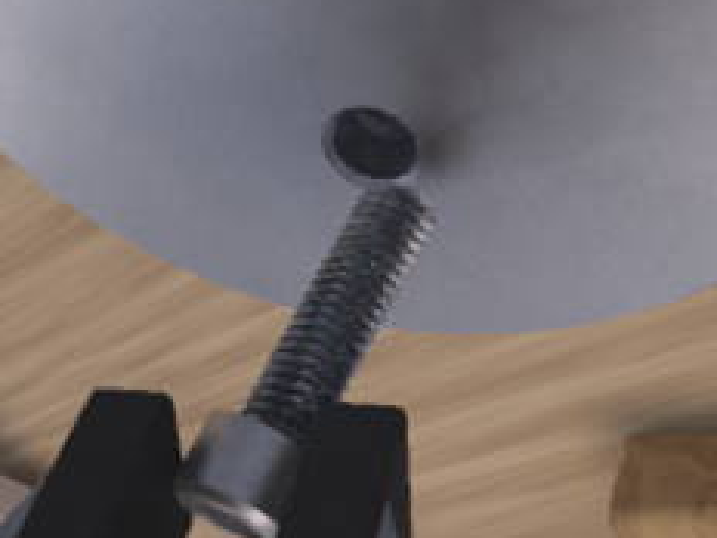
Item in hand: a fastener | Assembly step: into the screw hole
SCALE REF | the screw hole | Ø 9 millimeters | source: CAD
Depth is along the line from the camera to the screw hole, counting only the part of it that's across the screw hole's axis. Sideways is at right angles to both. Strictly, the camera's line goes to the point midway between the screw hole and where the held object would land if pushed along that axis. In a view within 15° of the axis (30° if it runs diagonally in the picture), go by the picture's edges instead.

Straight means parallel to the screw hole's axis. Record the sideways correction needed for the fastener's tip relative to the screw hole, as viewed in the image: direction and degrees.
Left, 4°
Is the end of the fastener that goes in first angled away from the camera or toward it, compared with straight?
toward
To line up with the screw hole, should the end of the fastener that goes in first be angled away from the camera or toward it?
away
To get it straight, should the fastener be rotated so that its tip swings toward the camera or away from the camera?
Away from the camera
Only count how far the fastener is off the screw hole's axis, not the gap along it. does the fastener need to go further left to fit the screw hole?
yes
